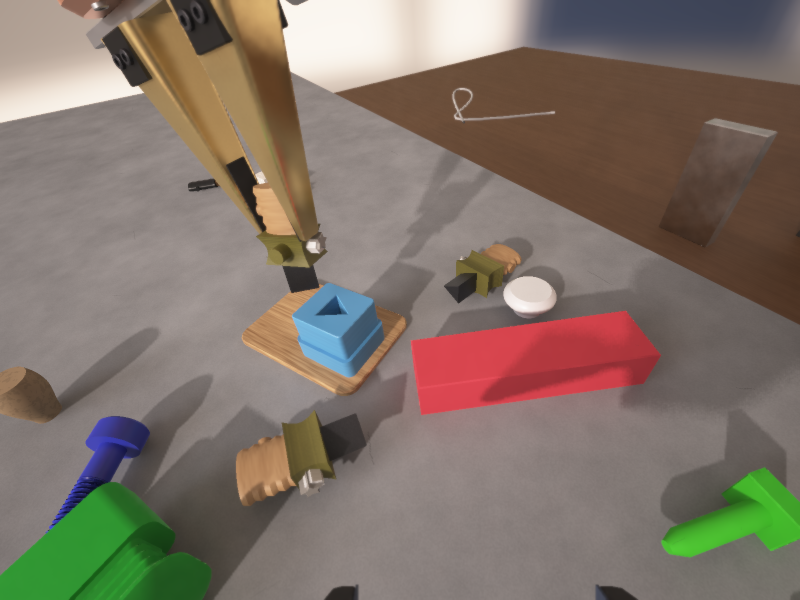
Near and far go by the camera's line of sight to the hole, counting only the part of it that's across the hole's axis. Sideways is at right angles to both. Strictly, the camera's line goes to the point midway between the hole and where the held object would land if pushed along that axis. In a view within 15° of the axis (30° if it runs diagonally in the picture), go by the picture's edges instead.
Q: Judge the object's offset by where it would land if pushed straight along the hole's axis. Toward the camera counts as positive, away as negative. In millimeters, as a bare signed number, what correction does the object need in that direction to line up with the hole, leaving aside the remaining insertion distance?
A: 10

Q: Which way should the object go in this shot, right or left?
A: It should go right.

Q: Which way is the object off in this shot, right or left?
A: It's off to the left.

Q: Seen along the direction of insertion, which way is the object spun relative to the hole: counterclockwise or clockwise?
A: It's spun counterclockwise.

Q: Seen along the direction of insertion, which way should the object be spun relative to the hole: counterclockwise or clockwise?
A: It should be spun clockwise.

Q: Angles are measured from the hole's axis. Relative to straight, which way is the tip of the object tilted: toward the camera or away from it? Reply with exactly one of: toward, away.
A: toward

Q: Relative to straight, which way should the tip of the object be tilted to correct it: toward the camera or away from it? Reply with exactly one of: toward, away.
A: away

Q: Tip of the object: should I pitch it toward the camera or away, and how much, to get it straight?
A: Away, 11°
